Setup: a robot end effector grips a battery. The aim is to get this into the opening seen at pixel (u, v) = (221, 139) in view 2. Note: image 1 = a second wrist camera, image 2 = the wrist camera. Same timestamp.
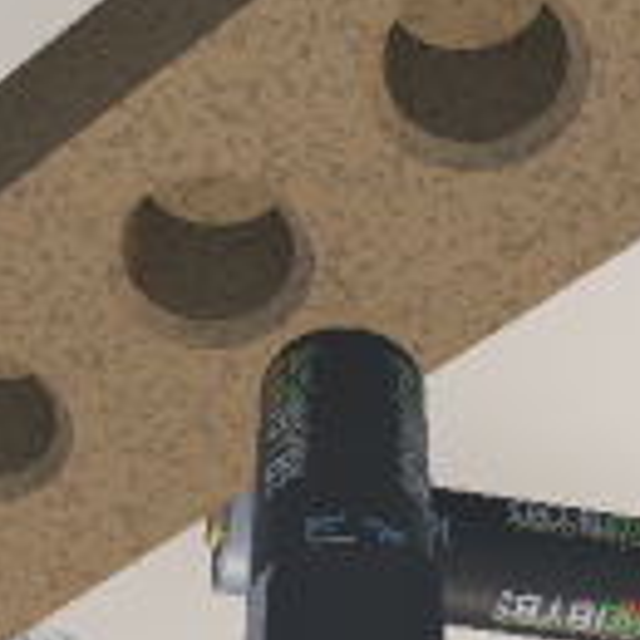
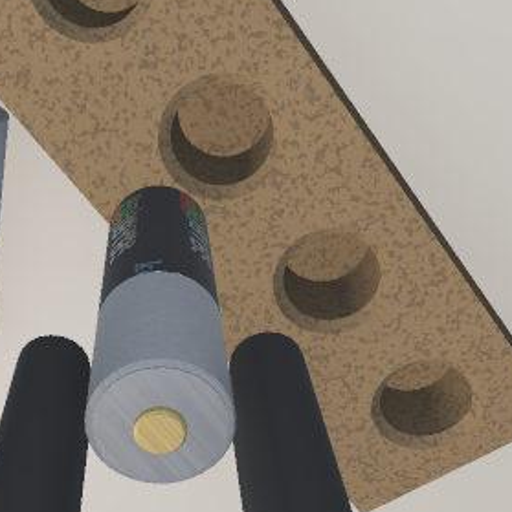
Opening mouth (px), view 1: [207, 262]
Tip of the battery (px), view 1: [342, 395]
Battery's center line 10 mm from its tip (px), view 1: [342, 462]
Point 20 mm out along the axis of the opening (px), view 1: [198, 410]
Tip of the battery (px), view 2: [158, 232]
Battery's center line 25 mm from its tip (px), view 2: [158, 308]
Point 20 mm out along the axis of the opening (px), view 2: [216, 184]
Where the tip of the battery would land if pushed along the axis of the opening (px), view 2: [162, 214]
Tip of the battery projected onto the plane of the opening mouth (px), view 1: [342, 342]
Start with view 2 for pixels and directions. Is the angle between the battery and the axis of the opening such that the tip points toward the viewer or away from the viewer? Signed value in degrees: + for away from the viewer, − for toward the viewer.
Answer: +1
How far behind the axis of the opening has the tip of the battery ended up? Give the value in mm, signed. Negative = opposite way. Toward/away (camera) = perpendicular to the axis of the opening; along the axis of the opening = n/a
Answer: +12.8
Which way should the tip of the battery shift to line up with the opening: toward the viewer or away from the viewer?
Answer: Toward
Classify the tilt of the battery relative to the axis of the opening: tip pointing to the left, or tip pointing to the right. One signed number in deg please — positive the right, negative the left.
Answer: -5
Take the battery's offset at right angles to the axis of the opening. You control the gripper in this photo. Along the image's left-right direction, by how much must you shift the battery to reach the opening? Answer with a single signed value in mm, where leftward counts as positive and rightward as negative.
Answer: -6.6 mm
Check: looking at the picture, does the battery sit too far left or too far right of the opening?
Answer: Too far left
